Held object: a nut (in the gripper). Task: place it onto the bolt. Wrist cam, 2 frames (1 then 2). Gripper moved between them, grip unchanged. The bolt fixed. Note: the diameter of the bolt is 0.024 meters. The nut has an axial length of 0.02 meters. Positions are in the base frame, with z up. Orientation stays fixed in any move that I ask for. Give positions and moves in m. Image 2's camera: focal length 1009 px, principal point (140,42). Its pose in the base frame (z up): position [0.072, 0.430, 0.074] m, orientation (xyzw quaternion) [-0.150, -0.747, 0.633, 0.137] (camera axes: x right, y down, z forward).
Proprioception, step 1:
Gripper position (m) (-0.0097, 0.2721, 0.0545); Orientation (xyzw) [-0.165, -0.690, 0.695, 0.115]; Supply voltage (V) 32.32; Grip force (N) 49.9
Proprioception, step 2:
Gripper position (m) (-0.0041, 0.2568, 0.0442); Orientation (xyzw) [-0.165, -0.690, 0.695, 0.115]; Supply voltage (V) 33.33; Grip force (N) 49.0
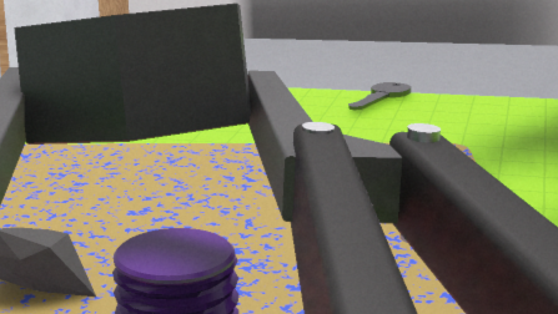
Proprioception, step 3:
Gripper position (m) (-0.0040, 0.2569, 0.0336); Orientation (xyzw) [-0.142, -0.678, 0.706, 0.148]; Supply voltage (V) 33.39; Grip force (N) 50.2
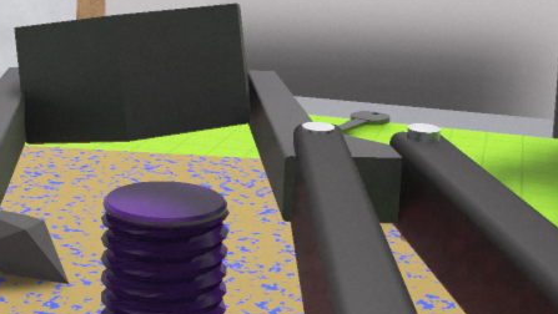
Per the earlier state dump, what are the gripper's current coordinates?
(-0.0040, 0.2569, 0.0336)
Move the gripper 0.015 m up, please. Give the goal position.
(-0.0040, 0.2569, 0.0486)
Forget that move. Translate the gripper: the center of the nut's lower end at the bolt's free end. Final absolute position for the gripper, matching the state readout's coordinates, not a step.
(-0.0089, 0.2560, 0.0195)
